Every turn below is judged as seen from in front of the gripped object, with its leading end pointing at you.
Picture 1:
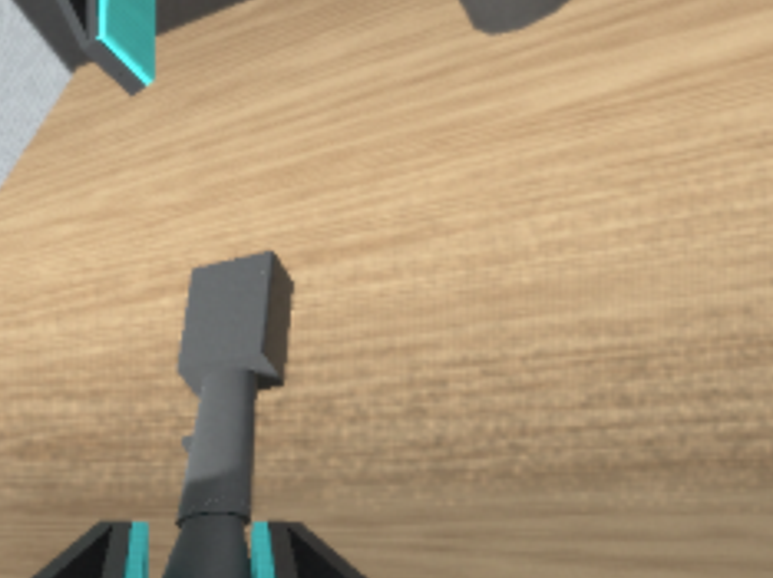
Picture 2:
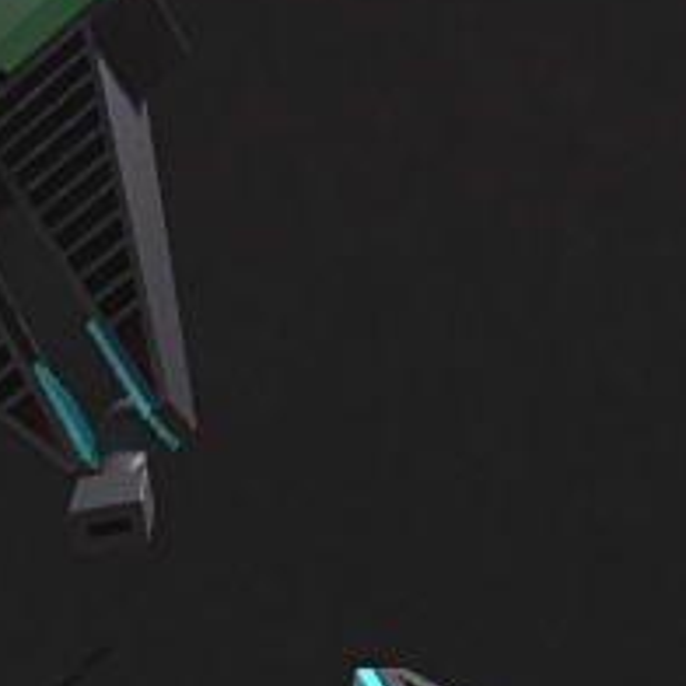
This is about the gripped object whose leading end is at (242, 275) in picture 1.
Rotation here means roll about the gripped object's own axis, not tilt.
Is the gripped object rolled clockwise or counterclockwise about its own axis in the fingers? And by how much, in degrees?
Clockwise, 26.0°

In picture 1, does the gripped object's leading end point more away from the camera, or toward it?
Away
